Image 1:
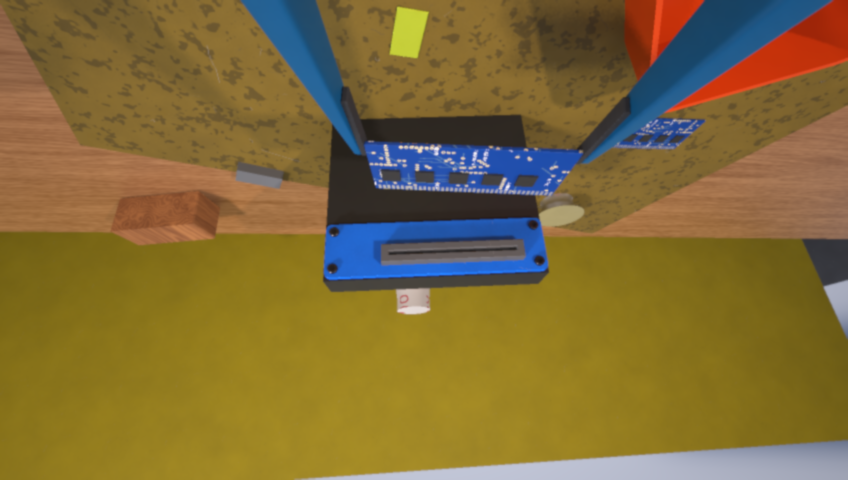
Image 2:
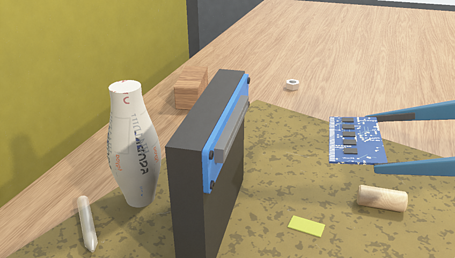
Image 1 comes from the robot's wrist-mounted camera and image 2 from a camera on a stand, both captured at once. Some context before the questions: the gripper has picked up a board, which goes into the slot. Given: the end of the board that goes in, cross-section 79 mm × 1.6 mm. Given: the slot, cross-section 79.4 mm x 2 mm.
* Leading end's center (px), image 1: (463, 190)
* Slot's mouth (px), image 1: (453, 250)
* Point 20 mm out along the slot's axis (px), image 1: (455, 237)
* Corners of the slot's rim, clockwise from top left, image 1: (390, 250), (514, 246), (514, 249), (391, 253)
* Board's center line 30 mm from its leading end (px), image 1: (470, 157)
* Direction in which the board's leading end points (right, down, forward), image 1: [0.00, 0.30, 0.95]
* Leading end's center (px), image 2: (329, 137)
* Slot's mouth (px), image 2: (237, 126)
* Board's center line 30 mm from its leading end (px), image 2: (371, 138)
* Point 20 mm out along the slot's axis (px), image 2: (262, 128)
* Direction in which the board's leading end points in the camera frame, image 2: [-0.97, -0.02, 0.24]
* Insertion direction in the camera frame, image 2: [-0.97, -0.11, 0.21]
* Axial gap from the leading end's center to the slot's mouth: 70 mm
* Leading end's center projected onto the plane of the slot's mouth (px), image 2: (237, 127)
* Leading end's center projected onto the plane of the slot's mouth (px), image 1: (451, 248)
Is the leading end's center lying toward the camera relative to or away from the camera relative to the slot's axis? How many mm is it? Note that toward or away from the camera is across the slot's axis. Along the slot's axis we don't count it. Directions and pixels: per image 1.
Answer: Away, 1 mm
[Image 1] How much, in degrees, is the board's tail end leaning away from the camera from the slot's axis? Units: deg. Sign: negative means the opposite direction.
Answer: -6
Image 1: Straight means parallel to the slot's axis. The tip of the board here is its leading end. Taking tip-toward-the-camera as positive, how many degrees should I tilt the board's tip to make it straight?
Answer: 6 degrees
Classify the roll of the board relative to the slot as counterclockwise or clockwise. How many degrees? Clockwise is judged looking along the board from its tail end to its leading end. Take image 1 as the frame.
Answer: Clockwise, 5 deg
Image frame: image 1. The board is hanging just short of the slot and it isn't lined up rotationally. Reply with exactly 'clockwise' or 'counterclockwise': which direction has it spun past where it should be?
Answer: clockwise
